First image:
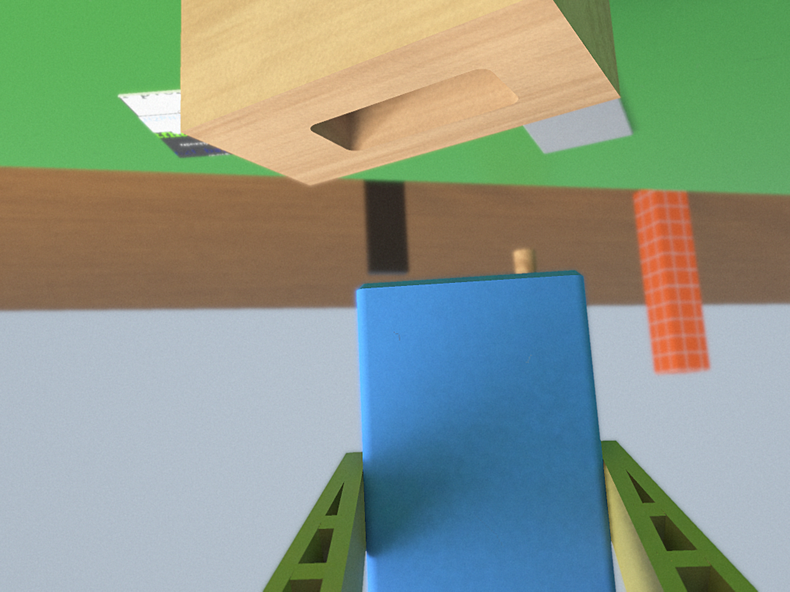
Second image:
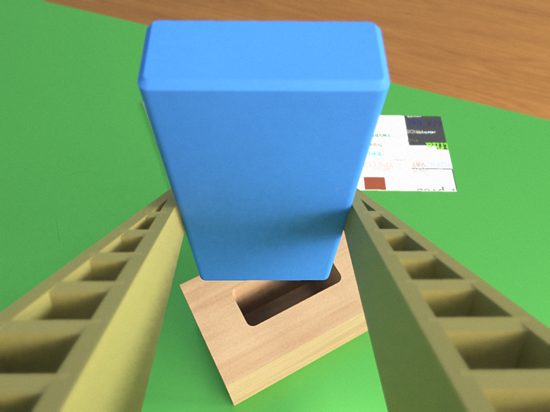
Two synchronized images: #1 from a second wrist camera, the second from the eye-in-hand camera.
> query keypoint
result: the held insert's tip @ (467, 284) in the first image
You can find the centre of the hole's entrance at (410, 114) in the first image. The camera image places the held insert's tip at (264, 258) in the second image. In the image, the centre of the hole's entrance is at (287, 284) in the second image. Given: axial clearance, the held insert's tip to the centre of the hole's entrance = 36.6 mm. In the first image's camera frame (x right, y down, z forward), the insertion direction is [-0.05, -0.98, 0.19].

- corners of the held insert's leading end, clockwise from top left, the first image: (361, 283), (577, 269), (564, 284), (370, 296)
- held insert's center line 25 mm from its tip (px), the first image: (477, 420)
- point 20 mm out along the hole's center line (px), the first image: (416, 209)
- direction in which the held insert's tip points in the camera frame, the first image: [-0.05, -0.98, 0.19]
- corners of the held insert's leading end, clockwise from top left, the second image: (206, 239), (322, 238), (325, 277), (203, 278)
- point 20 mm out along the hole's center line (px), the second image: (289, 264)
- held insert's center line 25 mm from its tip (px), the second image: (264, 221)
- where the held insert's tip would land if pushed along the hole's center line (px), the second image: (264, 296)
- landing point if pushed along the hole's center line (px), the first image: (454, 100)
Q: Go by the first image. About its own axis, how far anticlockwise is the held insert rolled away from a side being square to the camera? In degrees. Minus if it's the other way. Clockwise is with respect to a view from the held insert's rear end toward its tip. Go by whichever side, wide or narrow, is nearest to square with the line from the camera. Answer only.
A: -2
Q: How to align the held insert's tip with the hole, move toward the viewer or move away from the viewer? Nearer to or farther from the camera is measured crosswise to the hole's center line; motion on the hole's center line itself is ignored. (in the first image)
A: away
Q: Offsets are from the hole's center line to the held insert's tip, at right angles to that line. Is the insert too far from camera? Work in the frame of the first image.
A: No
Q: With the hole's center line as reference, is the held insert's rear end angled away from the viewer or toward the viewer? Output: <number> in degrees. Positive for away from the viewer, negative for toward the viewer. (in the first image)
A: 0
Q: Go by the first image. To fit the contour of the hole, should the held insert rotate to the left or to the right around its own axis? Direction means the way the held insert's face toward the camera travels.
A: left
